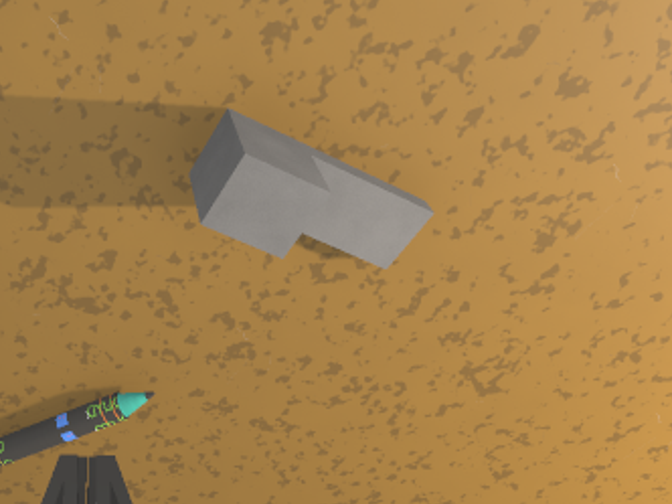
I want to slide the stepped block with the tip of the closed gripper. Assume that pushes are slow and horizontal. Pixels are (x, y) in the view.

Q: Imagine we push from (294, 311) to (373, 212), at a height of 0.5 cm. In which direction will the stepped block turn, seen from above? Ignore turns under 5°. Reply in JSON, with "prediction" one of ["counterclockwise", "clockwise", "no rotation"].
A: {"prediction": "counterclockwise"}
